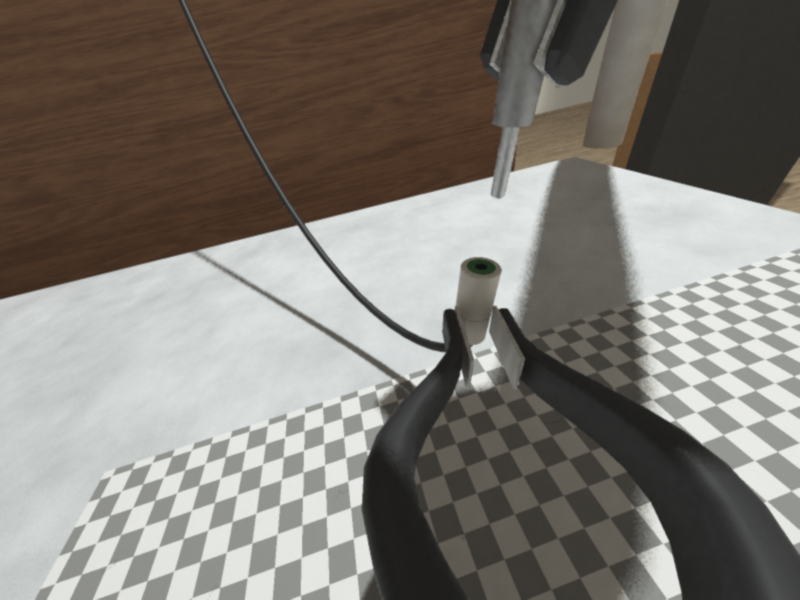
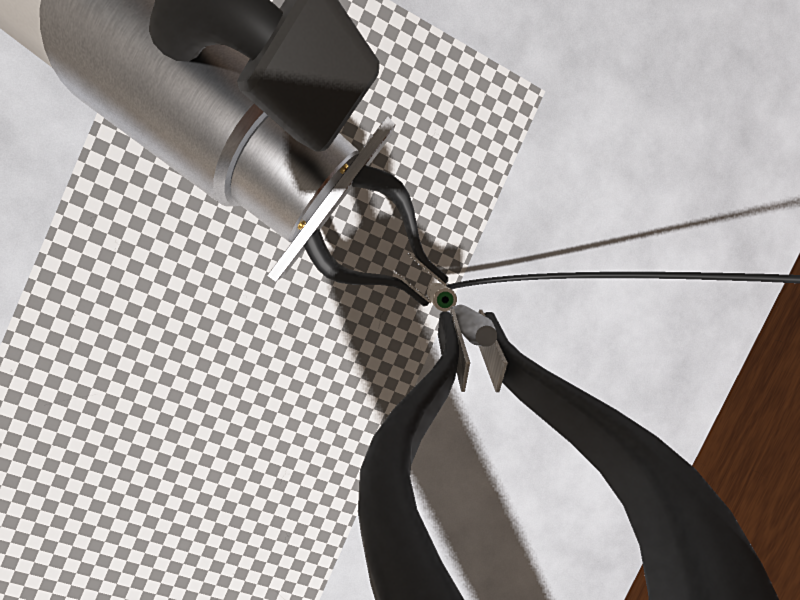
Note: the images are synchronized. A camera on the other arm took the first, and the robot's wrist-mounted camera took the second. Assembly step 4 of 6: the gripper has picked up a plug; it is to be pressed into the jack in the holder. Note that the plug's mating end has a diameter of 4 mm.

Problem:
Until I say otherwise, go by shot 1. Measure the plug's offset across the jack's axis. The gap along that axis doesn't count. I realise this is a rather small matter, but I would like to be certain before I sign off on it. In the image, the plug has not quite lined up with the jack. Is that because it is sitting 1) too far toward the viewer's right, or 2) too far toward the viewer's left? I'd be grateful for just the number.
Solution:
1

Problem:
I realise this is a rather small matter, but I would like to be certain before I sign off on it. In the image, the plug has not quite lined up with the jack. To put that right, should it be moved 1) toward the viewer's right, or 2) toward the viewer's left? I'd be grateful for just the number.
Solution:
2

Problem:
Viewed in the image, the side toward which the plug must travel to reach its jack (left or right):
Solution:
Left

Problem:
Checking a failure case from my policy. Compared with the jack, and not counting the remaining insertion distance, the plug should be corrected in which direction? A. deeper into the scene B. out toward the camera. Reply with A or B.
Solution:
B

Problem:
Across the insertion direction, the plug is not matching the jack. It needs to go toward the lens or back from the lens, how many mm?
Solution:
Toward the lens, 1.1 mm.

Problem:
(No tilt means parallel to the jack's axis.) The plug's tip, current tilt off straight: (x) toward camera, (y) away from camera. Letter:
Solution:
y

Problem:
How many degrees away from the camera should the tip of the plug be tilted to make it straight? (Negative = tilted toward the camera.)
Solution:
-3.9°
